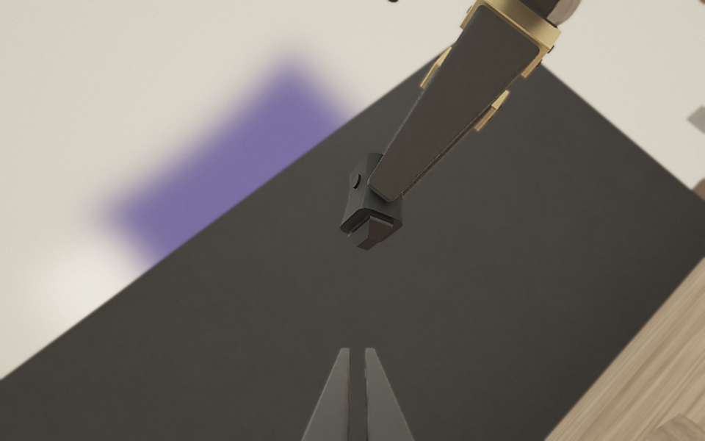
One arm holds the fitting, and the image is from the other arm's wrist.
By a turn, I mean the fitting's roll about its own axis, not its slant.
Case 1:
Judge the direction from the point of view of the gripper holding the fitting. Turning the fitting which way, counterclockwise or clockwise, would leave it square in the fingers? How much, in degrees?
clockwise, 7 deg
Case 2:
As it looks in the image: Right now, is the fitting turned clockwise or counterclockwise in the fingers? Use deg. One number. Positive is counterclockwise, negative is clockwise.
-7
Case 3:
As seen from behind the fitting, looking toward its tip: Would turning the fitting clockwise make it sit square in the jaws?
yes
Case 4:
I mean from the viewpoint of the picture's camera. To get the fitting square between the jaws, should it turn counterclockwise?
yes
